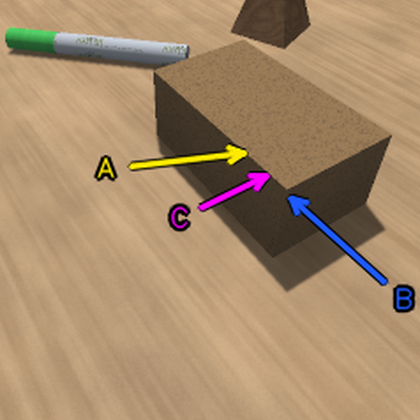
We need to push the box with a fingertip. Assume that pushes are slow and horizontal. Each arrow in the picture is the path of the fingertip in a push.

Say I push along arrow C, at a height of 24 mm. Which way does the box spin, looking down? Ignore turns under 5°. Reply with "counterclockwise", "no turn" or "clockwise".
counterclockwise
